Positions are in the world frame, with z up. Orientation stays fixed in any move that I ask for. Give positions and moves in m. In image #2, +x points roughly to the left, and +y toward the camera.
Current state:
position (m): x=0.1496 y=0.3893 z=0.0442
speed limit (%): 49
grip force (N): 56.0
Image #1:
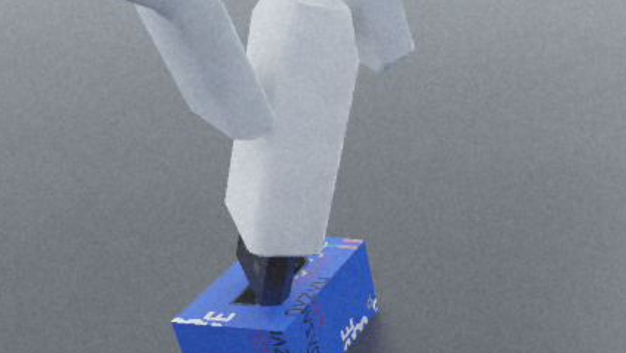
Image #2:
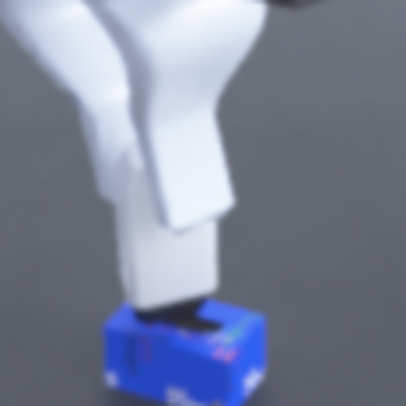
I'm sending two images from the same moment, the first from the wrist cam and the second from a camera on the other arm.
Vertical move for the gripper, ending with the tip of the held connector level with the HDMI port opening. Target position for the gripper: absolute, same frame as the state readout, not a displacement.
x=0.1496 y=0.3893 z=0.0429
